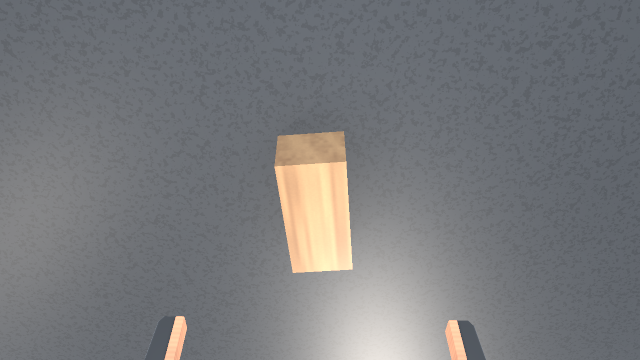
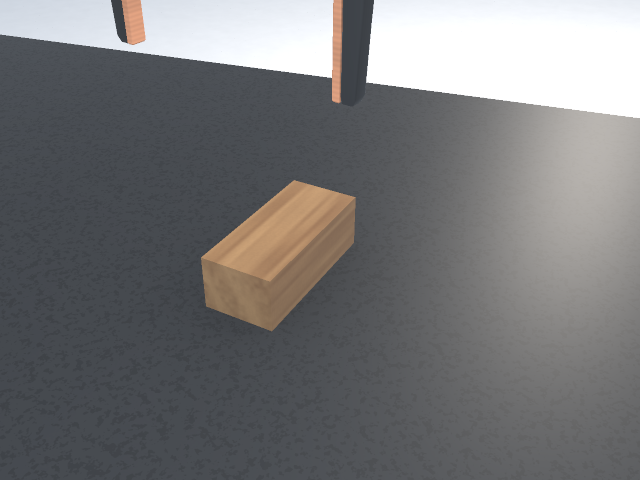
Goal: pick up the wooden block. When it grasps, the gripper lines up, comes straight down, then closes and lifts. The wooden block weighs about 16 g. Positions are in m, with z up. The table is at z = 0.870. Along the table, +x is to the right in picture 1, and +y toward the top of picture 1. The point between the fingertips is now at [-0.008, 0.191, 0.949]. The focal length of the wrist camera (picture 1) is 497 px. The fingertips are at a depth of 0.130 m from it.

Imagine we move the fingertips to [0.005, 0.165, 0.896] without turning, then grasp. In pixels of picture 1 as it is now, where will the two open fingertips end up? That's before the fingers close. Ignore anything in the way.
[261, 242] and [440, 245]

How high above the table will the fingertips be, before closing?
0.026 m

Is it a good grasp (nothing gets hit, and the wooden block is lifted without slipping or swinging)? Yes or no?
No
